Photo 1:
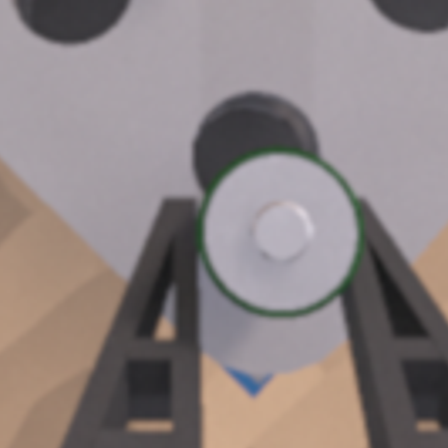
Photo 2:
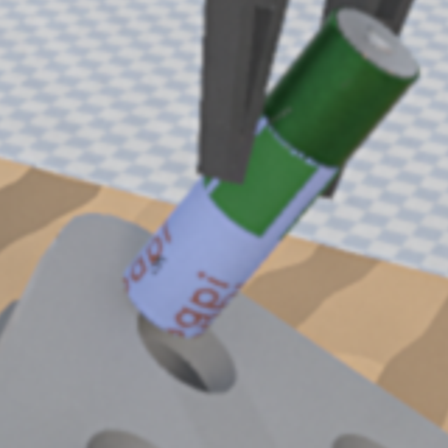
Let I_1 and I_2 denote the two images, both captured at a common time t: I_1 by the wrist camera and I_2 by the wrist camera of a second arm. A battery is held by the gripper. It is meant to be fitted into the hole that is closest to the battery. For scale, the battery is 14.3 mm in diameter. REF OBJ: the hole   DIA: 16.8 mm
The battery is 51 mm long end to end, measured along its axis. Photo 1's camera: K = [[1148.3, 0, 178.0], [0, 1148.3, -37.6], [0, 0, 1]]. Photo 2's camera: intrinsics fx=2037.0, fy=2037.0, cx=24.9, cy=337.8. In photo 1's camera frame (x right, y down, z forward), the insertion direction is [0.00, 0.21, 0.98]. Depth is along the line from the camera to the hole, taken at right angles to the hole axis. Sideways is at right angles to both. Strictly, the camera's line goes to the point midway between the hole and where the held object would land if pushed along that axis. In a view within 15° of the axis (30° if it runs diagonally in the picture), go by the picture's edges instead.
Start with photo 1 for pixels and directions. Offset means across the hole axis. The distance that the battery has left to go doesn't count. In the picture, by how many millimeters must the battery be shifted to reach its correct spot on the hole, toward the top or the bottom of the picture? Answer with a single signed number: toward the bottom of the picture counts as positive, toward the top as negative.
-9 mm
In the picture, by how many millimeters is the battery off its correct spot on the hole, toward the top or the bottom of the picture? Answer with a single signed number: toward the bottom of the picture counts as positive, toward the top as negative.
+9 mm
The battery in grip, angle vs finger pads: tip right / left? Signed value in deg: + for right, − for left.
1
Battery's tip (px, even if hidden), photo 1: [253, 225]
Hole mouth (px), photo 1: [256, 156]
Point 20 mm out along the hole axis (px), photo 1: [267, 147]
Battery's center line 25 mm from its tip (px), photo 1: [264, 228]
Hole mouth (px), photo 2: [186, 348]
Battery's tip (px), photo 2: [163, 302]
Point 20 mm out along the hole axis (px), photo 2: [268, 250]
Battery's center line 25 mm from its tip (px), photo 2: [265, 178]
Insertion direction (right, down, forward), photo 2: [-0.51, 0.67, 0.54]
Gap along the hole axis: 0.0 cm
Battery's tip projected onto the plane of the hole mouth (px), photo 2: [162, 303]
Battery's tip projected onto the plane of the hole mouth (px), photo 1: [253, 225]
